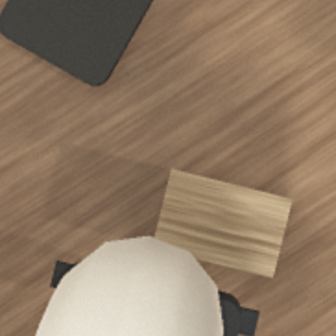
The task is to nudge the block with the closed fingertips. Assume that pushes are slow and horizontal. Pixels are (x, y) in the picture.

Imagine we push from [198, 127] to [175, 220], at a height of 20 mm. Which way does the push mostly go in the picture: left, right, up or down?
down

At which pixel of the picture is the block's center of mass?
[222, 222]

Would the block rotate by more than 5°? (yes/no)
yes
